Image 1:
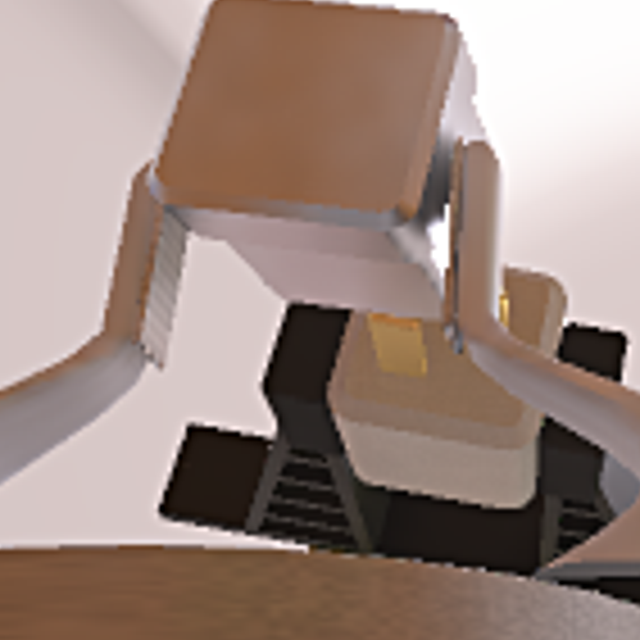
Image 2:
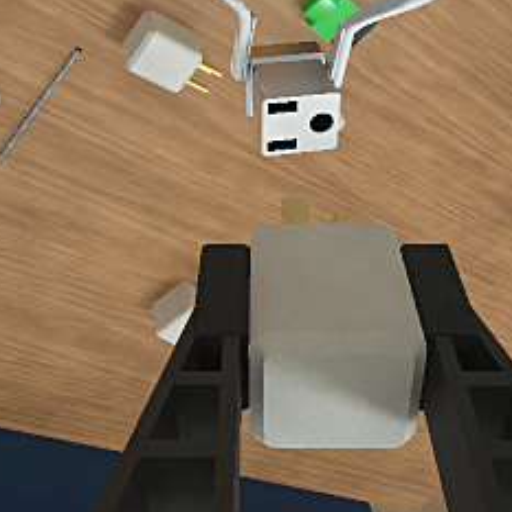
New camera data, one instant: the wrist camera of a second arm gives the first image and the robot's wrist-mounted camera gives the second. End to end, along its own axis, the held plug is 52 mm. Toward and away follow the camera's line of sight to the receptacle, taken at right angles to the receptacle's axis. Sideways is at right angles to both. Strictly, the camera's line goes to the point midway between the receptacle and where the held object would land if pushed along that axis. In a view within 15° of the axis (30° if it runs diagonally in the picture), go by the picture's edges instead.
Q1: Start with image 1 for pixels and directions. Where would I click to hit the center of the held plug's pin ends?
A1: [444, 285]
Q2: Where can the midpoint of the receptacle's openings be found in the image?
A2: [391, 230]
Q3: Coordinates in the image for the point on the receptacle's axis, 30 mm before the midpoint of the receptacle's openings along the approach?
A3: [455, 325]
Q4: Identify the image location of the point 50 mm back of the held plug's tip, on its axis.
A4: [458, 416]
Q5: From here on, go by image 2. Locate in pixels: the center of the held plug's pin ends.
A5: [315, 220]
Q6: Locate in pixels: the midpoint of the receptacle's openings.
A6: [300, 124]
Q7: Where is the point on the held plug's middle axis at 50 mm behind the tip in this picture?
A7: [335, 393]
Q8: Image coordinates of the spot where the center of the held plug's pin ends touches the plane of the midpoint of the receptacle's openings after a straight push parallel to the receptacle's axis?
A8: [288, 143]
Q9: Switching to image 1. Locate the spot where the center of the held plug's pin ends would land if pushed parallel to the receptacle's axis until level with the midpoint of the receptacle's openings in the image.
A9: [375, 178]
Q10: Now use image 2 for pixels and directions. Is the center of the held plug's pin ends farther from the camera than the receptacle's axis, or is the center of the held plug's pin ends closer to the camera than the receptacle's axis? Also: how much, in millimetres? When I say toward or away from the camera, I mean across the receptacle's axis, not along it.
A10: Farther, 4.6 mm
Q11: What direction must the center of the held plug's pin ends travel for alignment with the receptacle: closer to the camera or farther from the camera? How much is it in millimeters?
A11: Closer, 4.6 mm
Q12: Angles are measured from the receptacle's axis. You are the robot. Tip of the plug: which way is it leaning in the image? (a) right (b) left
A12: a
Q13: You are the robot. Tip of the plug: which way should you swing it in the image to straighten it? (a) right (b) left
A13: b
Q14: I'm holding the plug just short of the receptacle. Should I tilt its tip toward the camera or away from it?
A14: Toward the camera.
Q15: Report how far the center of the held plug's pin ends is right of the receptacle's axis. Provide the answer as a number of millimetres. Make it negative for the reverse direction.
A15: -4.8
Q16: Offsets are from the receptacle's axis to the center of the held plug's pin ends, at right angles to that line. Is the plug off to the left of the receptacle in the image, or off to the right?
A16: It's off to the left.
